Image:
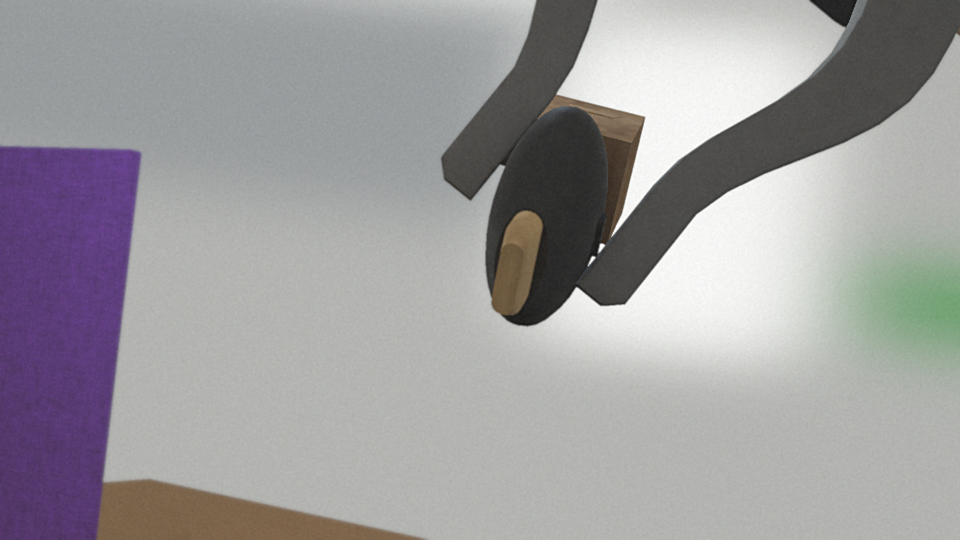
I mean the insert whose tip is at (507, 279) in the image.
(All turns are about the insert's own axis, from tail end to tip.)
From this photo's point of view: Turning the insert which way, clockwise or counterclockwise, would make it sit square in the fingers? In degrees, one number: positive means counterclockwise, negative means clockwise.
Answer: -26
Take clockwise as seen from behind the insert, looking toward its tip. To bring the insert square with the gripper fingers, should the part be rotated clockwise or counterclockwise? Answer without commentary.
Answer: counterclockwise
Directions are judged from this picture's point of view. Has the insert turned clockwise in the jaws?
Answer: no
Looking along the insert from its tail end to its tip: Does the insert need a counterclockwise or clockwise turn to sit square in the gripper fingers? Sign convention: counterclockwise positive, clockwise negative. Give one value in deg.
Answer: +26
